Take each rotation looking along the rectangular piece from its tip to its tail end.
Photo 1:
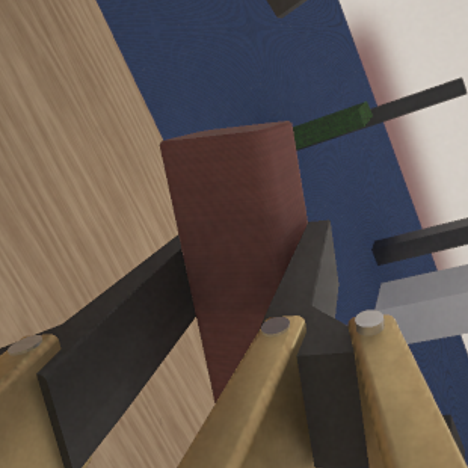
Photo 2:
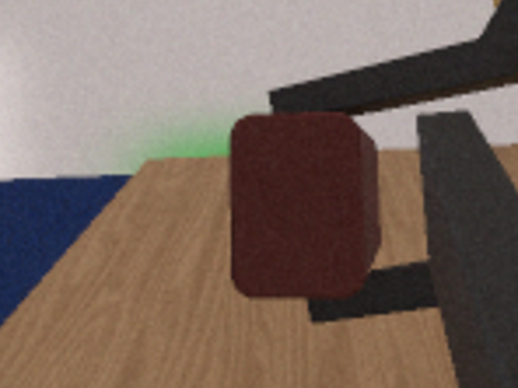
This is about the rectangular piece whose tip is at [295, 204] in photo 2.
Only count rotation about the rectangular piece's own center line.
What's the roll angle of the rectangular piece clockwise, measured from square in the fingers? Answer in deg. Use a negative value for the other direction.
10
